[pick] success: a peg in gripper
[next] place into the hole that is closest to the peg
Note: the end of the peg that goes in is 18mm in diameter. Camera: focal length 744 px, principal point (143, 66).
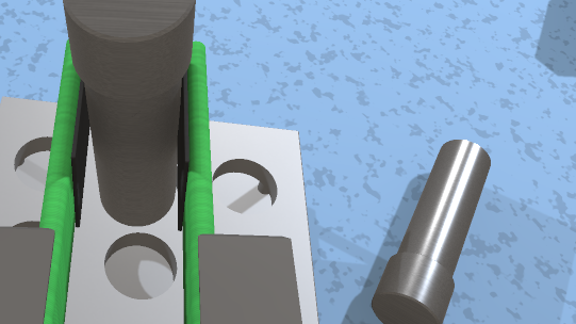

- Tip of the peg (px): (137, 190)
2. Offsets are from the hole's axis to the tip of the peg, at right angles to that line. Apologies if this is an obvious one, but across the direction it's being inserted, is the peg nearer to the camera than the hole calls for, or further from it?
nearer
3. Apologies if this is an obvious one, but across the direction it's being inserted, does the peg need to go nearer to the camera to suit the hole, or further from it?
further
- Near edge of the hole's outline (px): (134, 298)
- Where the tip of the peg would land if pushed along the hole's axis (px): (123, 266)
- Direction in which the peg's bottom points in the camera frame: [0.01, 0.57, 0.82]
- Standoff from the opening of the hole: 37 mm
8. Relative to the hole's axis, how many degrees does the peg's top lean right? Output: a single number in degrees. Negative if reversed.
-5
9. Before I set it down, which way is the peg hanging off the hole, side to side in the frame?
Left
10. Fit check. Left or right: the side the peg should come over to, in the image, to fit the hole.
Right
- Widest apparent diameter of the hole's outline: 73 px
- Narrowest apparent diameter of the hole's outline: 66 px
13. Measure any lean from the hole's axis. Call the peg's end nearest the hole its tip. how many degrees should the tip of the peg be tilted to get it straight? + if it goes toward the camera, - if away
+9°
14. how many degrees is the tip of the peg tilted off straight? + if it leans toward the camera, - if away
-9°
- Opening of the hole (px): (140, 264)
